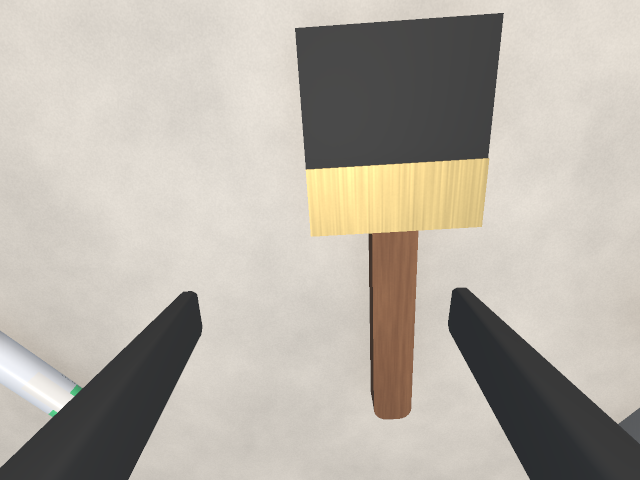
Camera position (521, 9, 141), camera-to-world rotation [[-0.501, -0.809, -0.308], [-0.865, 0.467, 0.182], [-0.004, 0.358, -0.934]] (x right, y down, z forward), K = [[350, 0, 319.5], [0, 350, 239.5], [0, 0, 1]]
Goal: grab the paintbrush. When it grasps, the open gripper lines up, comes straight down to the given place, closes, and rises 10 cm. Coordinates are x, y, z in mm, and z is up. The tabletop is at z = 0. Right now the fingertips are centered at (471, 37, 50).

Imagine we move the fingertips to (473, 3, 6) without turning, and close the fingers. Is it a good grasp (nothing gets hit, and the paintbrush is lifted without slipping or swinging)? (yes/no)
yes

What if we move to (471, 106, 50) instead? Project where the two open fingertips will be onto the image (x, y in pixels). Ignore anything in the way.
(35, 398) and (257, 396)

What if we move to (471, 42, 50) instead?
(187, 317) and (435, 314)

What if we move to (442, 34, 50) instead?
(261, 373) and (493, 370)
